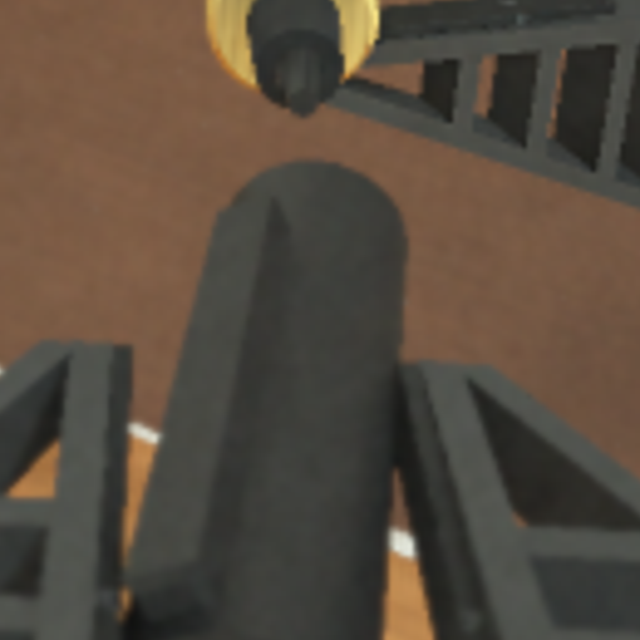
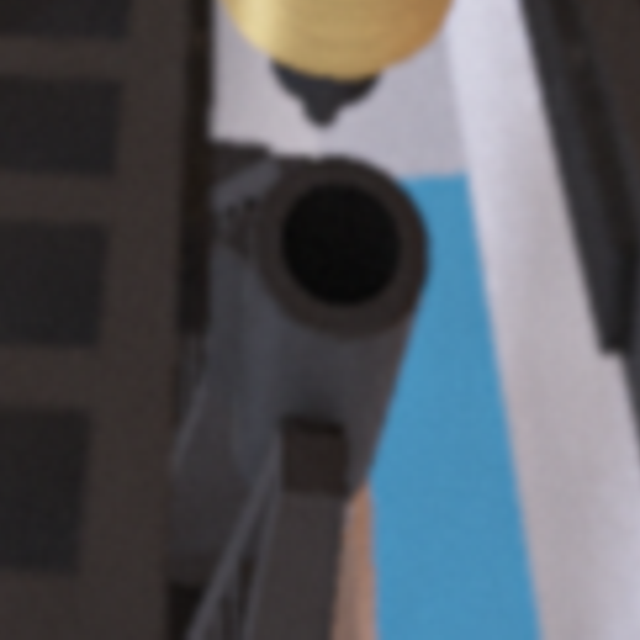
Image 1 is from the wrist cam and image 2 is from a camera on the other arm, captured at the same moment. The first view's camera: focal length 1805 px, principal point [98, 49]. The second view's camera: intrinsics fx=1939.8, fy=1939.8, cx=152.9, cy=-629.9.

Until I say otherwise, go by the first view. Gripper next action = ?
Tilt the gripped item's rear end 8 degrees right, pivoting on its leading end. Shift the gripped item 2.0 mm towards the camera. Then guide it straight on.

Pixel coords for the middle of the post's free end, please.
[303, 103]

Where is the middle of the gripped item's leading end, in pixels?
[314, 240]

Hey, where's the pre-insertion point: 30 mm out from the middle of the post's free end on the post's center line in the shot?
[336, 345]

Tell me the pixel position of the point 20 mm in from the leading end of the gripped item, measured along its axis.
[285, 428]

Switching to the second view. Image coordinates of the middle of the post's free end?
[320, 111]

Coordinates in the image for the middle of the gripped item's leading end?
[340, 243]

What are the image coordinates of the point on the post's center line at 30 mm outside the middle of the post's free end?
[295, 351]

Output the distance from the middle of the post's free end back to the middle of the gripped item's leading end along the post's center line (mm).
15.2

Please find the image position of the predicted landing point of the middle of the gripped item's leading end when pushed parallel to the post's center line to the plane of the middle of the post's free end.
[356, 112]

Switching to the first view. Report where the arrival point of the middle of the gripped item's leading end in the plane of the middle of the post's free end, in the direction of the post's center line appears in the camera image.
[300, 130]

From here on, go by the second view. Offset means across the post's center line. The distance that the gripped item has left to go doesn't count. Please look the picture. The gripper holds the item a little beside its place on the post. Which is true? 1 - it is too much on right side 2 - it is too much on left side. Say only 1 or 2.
1

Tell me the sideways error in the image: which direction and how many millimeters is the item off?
Right, 2.1 mm
